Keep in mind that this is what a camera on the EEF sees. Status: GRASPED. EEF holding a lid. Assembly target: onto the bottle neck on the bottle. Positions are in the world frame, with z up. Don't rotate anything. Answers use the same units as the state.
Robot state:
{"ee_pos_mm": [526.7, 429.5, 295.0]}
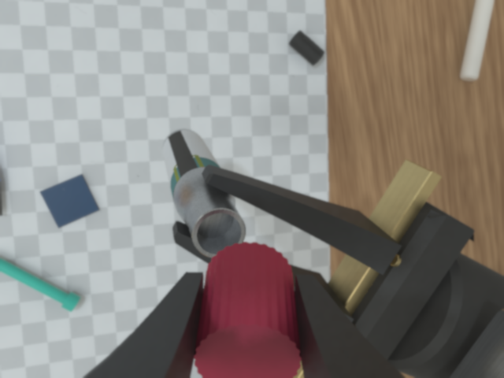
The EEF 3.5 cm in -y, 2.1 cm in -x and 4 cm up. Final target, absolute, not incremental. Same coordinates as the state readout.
[505.7, 394.5, 335.0]
